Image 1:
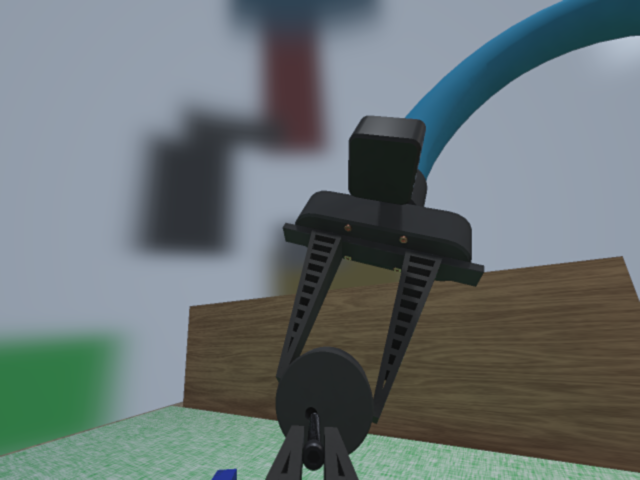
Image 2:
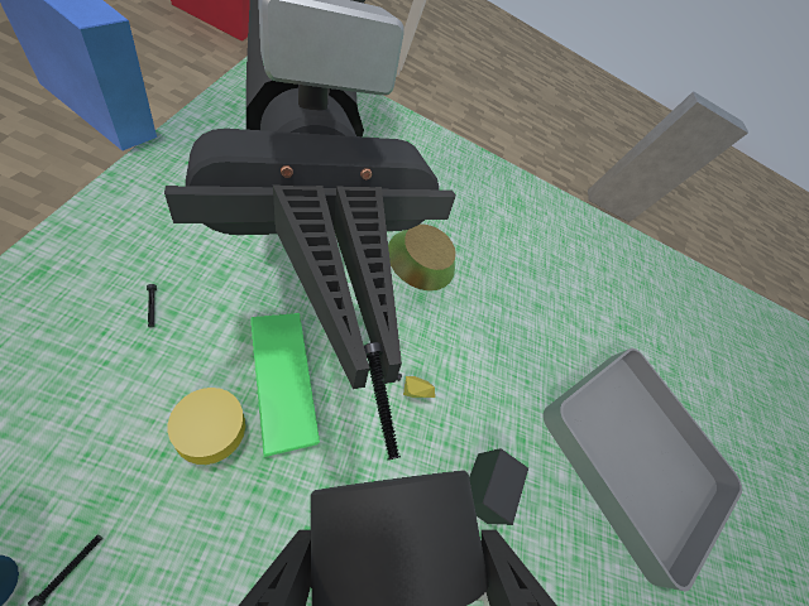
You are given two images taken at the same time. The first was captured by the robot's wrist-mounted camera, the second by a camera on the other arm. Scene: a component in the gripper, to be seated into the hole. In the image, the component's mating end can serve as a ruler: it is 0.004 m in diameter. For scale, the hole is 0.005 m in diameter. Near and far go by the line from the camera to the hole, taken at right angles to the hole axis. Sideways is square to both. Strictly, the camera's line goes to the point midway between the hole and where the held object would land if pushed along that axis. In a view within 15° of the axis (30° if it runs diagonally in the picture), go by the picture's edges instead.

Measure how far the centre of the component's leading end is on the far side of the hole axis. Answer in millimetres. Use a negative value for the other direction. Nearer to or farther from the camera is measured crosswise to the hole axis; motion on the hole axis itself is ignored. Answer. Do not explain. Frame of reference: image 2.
0
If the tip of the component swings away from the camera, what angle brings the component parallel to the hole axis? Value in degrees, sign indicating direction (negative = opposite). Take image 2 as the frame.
-1
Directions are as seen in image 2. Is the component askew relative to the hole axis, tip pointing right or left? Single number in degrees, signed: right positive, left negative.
6
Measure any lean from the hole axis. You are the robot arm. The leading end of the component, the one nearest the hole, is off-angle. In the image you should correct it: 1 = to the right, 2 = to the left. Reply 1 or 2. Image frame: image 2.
2
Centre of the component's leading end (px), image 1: (314, 418)
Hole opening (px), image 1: (311, 414)
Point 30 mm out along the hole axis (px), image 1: (297, 443)
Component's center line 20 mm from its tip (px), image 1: (313, 439)
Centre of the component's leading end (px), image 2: (394, 458)
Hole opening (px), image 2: (403, 478)
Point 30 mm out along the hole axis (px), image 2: (391, 366)
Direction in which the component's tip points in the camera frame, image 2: [0.22, 0.88, -0.41]
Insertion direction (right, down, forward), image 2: [0.12, 0.89, -0.43]
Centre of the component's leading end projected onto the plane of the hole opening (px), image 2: (396, 479)
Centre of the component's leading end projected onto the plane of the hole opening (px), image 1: (316, 415)
